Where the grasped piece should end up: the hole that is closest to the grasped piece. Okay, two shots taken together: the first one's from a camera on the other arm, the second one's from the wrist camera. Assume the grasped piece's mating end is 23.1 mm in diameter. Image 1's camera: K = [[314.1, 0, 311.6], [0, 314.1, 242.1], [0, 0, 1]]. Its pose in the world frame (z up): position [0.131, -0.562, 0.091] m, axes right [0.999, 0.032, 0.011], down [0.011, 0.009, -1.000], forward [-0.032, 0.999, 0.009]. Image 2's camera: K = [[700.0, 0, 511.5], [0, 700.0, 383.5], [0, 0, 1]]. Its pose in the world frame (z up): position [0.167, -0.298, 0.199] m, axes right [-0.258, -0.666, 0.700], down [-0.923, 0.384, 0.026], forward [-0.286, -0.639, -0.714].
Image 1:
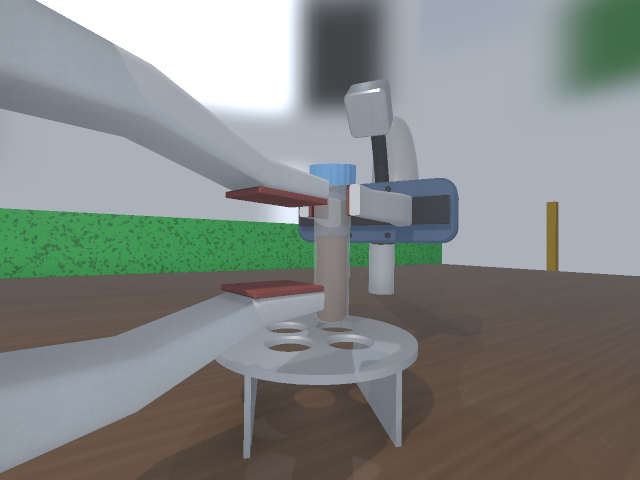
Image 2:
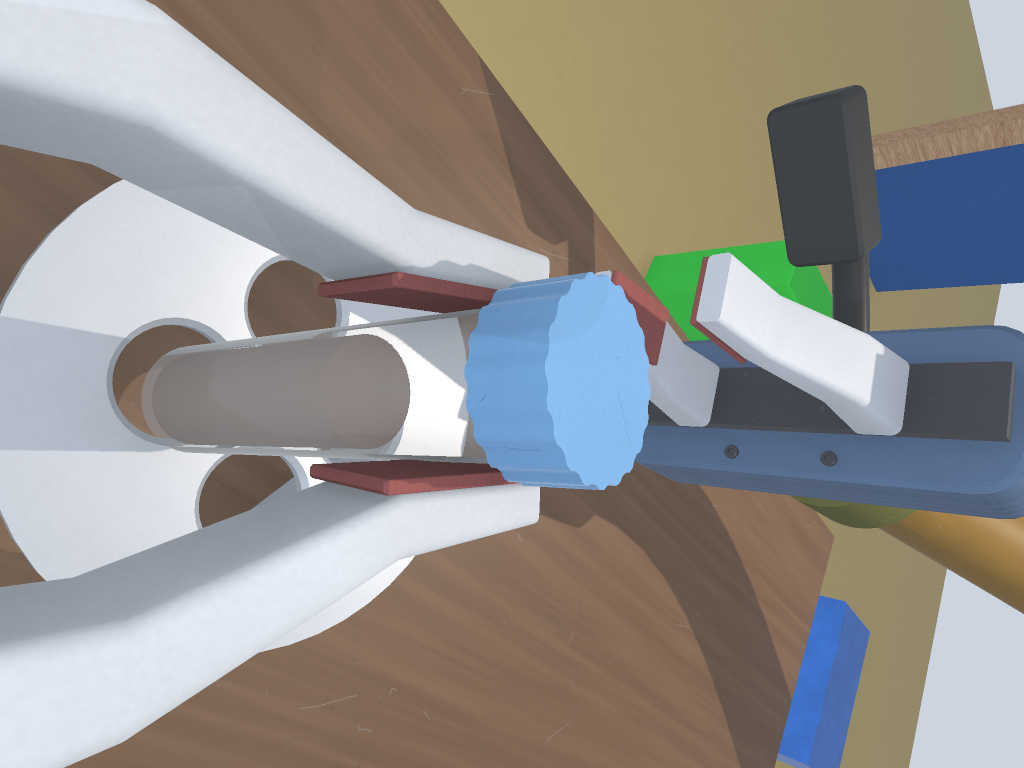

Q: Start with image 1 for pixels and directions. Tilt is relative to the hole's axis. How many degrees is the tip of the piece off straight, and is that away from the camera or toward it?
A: 10°, away from the camera
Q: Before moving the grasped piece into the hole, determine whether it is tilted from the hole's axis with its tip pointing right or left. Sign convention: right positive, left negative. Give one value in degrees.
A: 0
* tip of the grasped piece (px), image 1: [331, 318]
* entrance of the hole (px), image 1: [336, 326]
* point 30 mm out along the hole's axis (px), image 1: [337, 281]
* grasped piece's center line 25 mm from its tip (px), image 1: [331, 282]
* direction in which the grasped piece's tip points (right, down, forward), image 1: [0.00, 0.99, 0.17]
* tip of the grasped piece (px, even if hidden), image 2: [192, 399]
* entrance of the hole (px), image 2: [178, 382]
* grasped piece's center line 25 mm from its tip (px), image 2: [261, 396]
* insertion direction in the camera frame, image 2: [-0.70, -0.03, 0.71]
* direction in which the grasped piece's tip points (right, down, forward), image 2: [-0.81, 0.04, 0.59]
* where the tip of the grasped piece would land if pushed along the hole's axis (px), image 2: [183, 398]
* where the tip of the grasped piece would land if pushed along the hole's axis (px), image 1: [331, 325]
